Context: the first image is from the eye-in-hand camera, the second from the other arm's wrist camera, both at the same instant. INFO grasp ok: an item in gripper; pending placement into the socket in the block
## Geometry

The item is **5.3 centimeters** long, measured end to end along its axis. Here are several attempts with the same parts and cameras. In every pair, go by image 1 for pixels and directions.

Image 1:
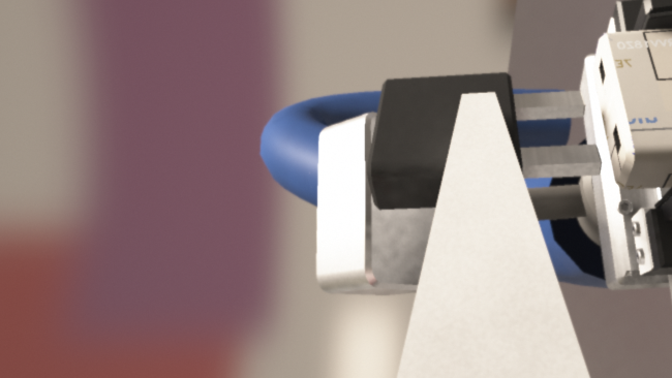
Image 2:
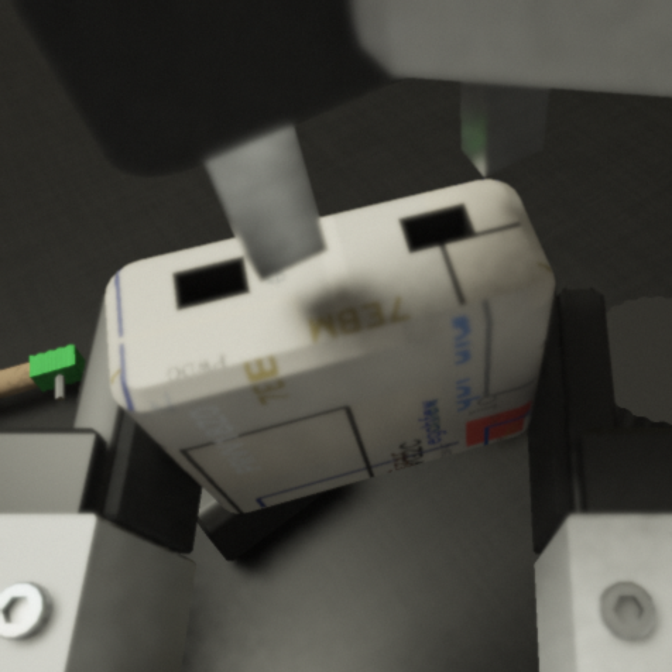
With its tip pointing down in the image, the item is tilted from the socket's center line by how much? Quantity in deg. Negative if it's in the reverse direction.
0.0

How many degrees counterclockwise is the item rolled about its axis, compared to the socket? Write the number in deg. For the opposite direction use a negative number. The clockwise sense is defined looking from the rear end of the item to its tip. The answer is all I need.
14.7

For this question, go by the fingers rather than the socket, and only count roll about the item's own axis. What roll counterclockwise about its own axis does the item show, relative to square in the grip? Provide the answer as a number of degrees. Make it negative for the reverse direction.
14.7

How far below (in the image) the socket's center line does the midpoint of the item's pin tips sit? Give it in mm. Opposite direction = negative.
6.2

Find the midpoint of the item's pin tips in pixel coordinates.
(590, 129)

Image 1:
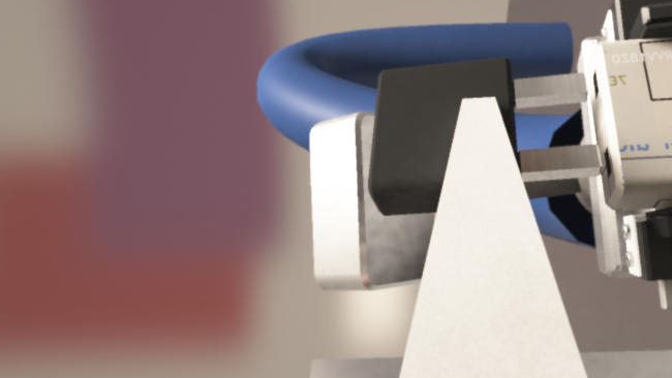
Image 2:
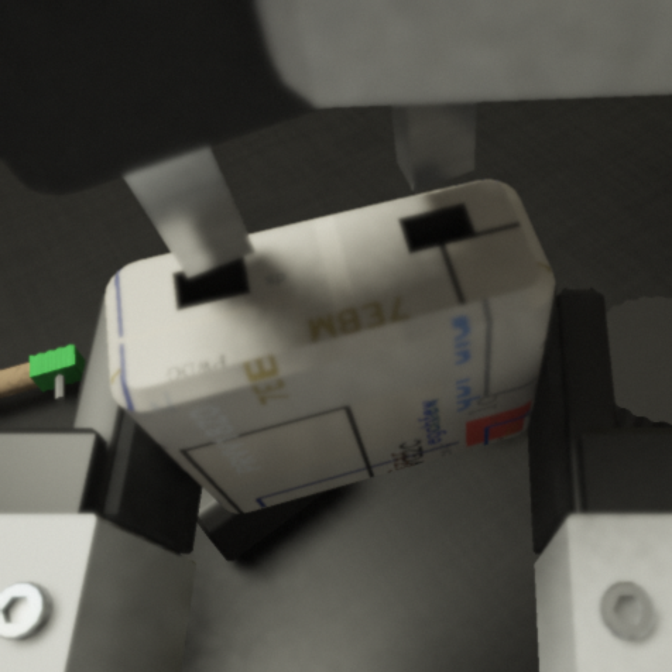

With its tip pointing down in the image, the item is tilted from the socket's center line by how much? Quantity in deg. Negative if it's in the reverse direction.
-1.7

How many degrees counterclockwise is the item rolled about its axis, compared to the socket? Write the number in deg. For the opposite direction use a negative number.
9.0

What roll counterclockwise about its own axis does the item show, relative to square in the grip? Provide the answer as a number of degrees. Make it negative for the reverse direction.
0.0

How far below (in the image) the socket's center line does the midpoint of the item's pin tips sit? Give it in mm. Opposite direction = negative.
-0.2

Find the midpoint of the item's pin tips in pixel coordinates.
(592, 121)

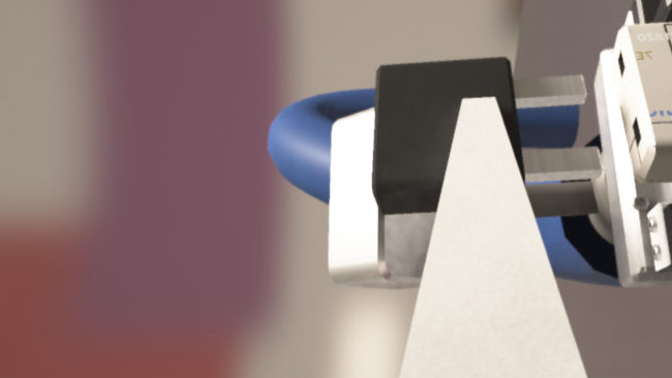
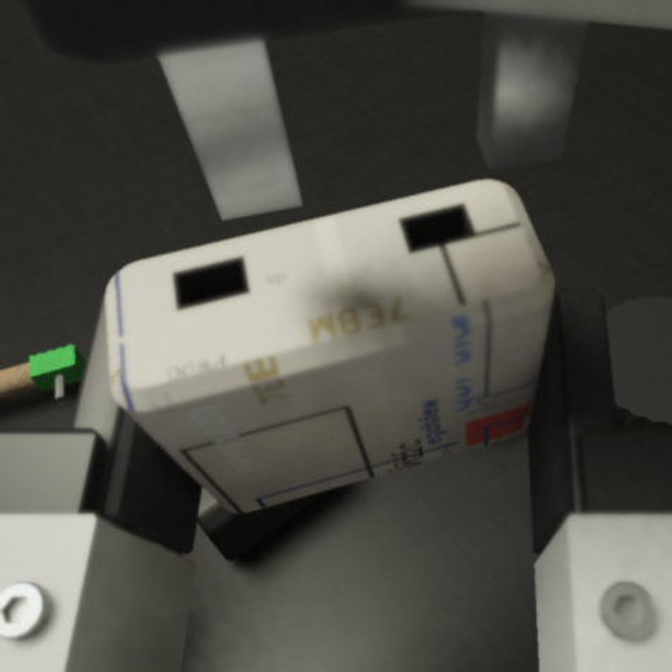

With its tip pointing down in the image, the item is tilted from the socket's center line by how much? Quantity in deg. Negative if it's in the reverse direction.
-1.3

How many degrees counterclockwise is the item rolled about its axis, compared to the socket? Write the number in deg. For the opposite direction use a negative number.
-1.6

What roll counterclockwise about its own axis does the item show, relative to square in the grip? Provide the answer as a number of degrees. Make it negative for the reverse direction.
-1.7

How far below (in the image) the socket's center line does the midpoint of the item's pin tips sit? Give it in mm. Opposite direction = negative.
6.4

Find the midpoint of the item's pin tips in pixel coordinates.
(591, 124)

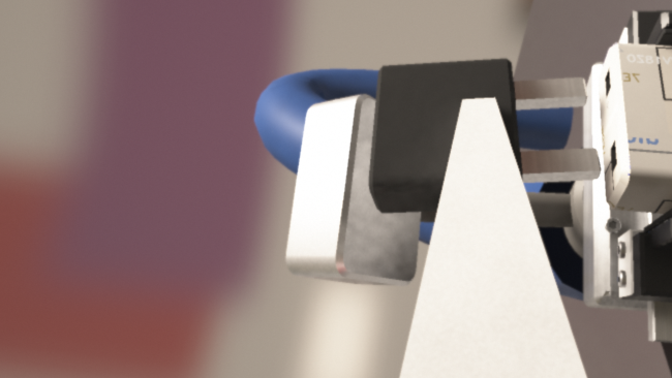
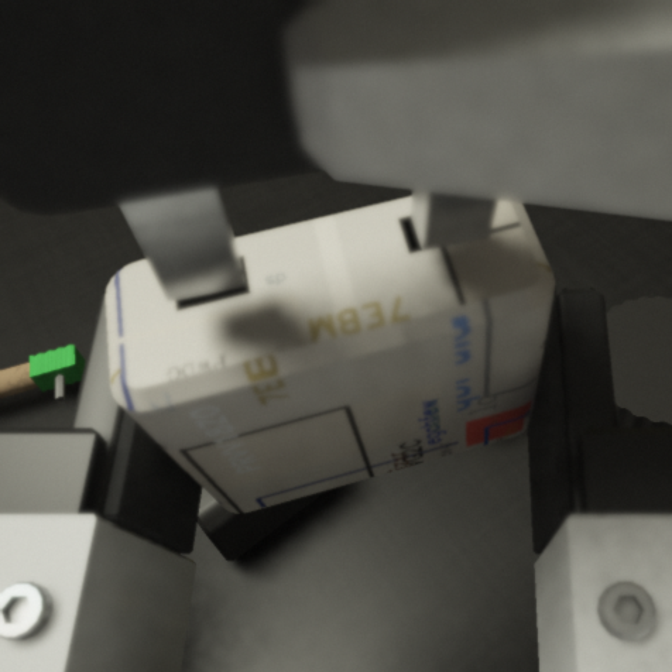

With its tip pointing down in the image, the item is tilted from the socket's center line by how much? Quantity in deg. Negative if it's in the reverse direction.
-7.2

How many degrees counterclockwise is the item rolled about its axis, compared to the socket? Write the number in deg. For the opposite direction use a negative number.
0.9

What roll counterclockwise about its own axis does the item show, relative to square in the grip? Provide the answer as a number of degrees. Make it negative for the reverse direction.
0.0

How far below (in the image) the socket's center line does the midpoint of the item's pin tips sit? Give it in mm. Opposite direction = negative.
2.2

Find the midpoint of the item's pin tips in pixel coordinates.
(591, 126)

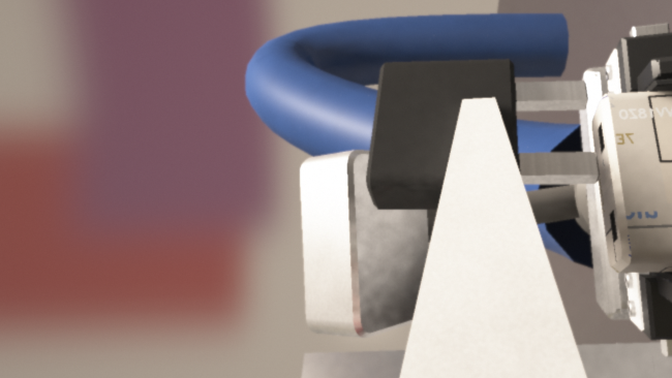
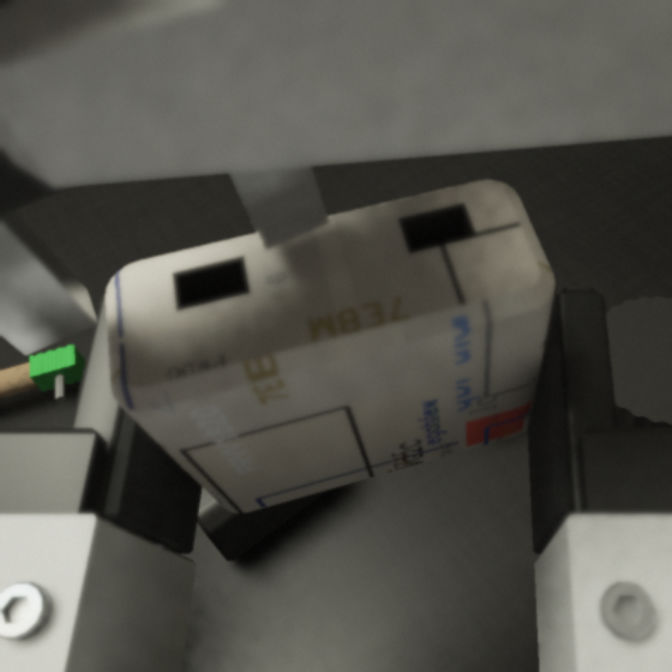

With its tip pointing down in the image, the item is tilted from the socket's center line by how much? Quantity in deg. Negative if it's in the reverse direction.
2.0

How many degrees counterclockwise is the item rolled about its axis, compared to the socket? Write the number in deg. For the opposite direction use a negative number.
11.5

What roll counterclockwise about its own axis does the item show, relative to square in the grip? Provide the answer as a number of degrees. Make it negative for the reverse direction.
0.0

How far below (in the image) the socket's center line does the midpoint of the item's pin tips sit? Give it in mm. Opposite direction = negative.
-12.3

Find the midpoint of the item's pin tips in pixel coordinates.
(591, 129)

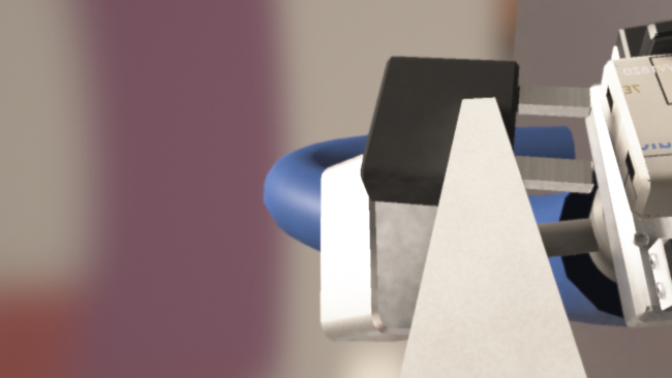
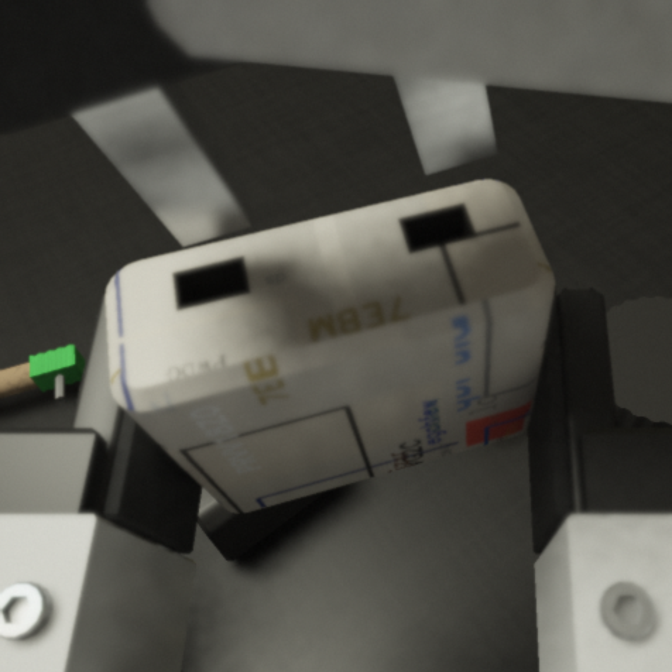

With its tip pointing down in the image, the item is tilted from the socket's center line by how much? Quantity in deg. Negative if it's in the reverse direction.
8.7

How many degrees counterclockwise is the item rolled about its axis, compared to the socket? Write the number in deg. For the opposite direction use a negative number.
-4.4

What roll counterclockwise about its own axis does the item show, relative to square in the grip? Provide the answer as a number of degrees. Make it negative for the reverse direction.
0.0

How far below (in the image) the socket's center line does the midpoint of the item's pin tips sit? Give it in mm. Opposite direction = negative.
1.2

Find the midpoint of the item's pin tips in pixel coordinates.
(591, 138)
